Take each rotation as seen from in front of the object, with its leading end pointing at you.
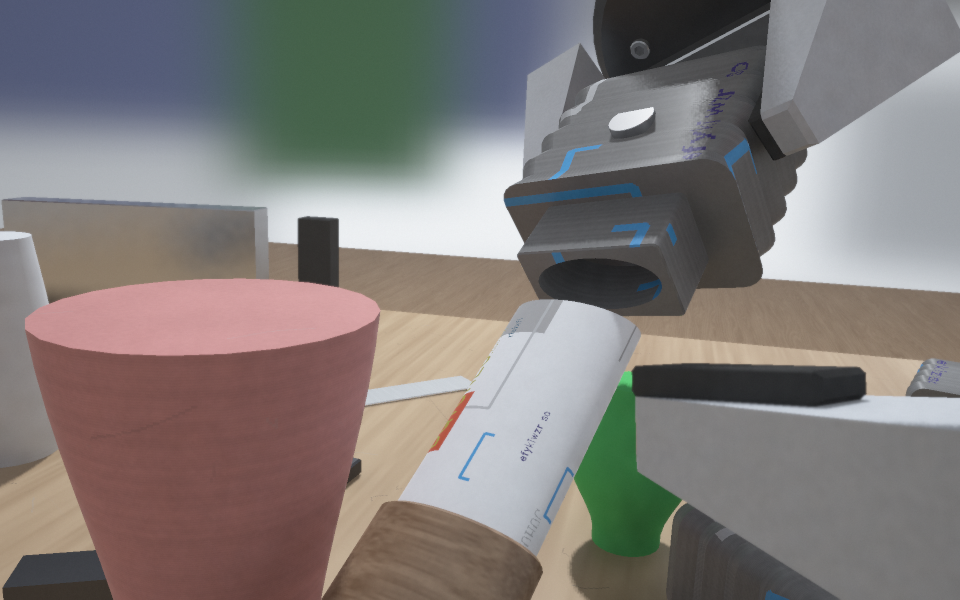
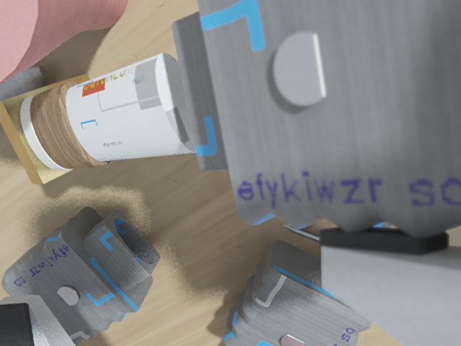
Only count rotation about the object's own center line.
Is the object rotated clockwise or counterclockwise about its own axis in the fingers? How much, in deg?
Clockwise, 15.2 deg
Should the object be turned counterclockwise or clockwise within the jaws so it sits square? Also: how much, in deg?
Counterclockwise, 15.2 deg
